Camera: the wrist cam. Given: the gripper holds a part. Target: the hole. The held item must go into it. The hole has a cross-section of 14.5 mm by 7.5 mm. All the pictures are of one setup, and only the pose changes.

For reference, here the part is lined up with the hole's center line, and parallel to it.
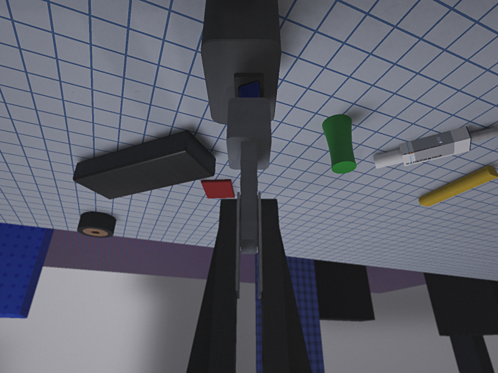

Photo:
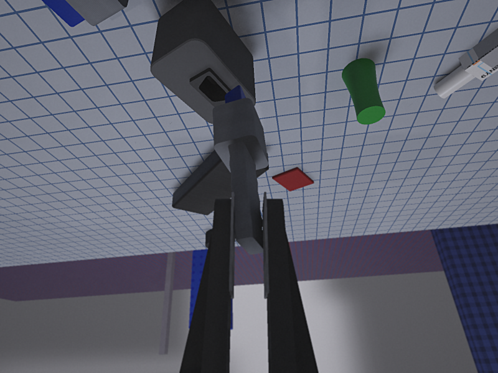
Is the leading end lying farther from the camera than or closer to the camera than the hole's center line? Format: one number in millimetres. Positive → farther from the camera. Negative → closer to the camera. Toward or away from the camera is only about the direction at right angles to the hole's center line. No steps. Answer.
-5.2
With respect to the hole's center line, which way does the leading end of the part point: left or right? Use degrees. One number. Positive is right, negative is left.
-3
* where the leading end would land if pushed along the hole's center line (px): [236, 81]
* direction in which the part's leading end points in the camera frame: [-0.09, -0.86, 0.50]

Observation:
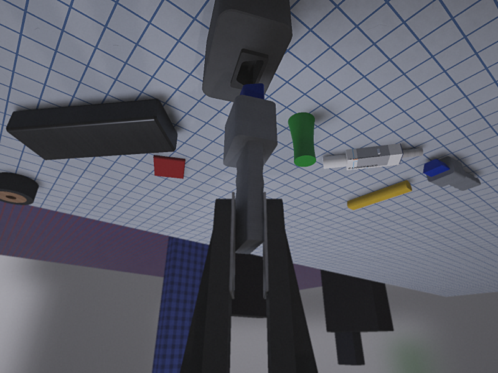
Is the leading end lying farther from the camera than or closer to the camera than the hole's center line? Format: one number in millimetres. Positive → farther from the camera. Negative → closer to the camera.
0.1
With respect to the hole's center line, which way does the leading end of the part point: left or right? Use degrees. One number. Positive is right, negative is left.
0
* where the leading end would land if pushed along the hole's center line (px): [249, 73]
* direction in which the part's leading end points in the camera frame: [0.00, -0.89, 0.45]

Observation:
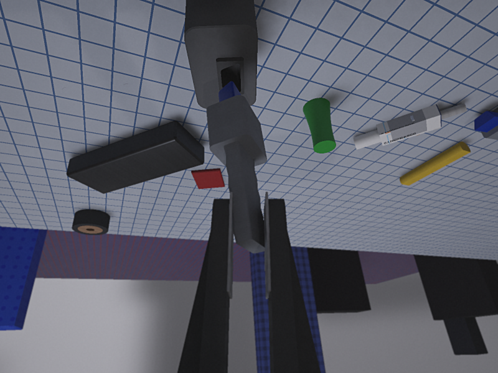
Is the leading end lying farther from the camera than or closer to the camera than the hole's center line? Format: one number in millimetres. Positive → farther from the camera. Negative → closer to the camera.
-4.3
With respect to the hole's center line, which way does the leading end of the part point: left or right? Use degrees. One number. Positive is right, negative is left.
-4
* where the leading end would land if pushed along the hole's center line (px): [230, 70]
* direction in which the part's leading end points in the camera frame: [-0.13, -0.88, 0.46]

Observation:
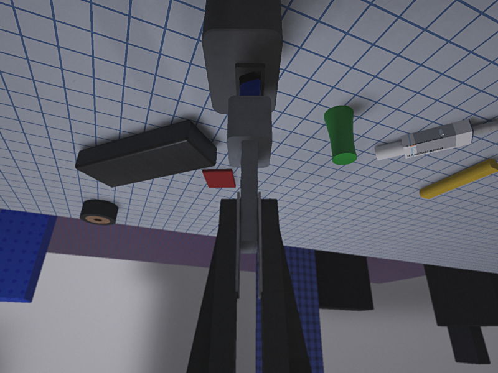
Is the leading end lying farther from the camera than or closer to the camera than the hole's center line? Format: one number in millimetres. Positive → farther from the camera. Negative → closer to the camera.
-0.1
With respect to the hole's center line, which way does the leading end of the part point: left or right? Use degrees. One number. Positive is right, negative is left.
0
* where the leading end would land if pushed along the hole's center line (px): [250, 85]
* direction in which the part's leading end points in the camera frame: [0.01, -0.90, 0.43]

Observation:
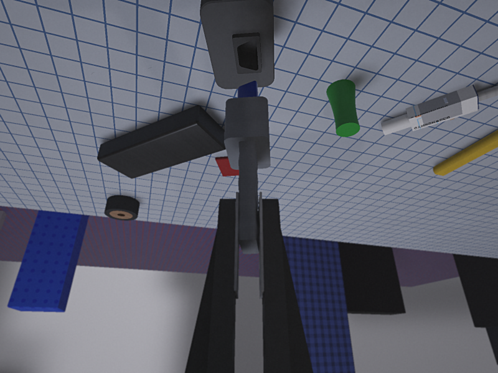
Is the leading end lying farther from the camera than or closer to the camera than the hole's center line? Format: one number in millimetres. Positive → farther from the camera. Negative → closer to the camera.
-0.2
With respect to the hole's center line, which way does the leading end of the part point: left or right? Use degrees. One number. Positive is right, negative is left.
0
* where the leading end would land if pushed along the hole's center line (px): [248, 56]
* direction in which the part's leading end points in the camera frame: [0.00, -0.89, 0.45]

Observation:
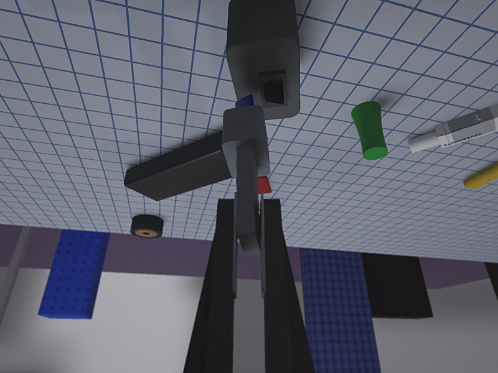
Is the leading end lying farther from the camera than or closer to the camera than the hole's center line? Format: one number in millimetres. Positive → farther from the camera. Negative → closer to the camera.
0.4
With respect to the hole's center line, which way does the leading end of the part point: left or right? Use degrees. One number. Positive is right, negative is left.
-2
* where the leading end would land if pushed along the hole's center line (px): [246, 93]
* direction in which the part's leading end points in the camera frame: [-0.02, -0.80, 0.59]

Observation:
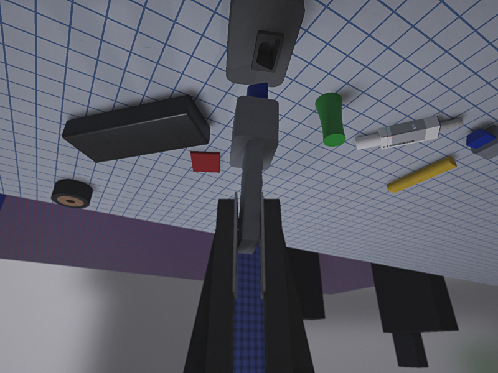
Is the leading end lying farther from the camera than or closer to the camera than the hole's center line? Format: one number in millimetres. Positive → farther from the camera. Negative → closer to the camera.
-0.9
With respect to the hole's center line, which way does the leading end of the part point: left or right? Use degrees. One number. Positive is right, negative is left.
3
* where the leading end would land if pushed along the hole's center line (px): [255, 53]
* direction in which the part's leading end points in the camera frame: [0.05, -0.89, 0.45]
